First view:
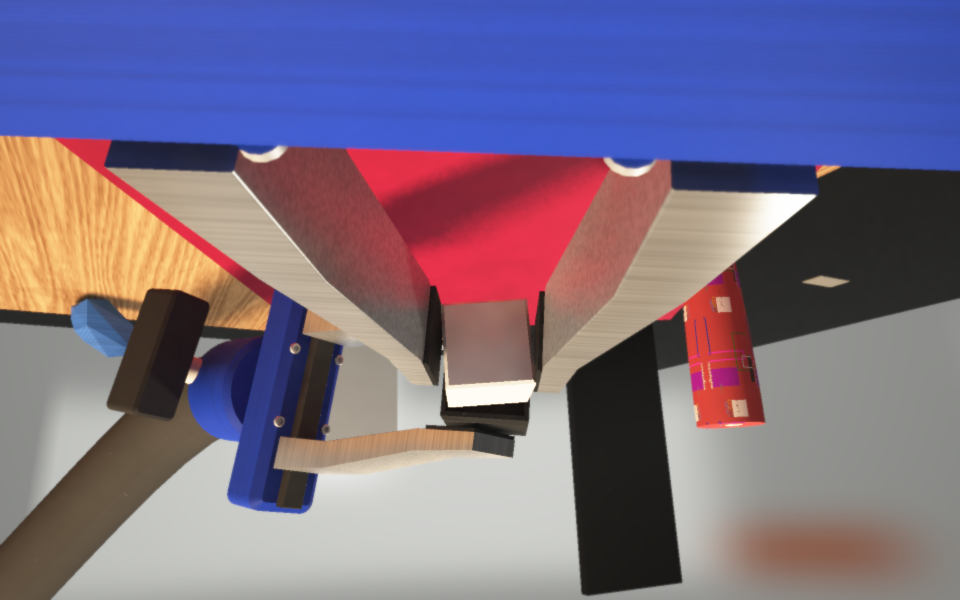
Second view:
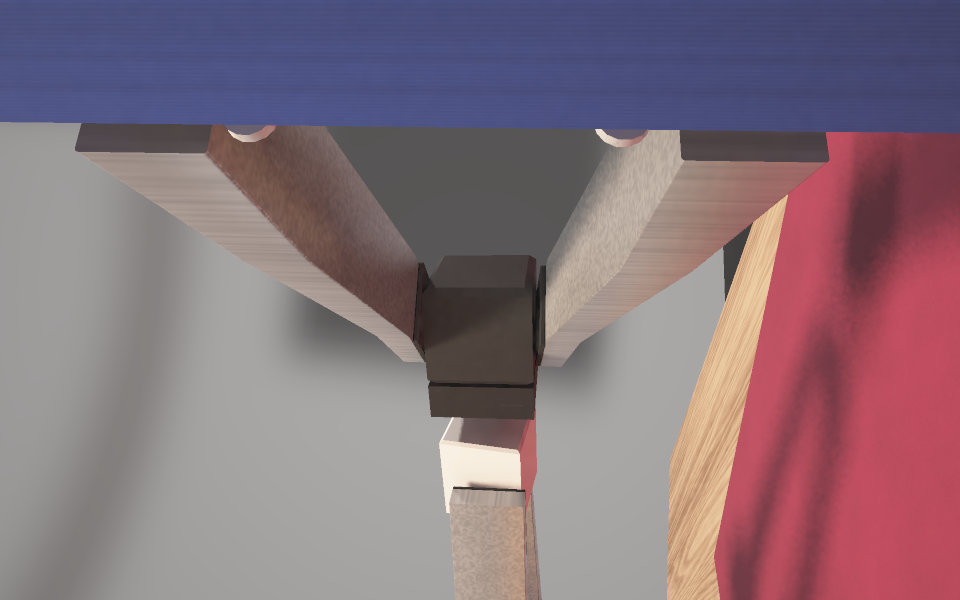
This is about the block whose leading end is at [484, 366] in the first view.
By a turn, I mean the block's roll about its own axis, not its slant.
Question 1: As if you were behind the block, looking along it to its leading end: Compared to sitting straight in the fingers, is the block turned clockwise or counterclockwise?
Counterclockwise
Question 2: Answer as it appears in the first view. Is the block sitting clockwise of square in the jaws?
No
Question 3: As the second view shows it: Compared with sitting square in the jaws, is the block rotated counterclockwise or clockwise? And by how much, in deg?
Clockwise, 8°
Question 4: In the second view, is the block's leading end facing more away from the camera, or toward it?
Toward
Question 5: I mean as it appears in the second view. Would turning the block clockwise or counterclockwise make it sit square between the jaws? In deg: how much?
Counterclockwise, 8°
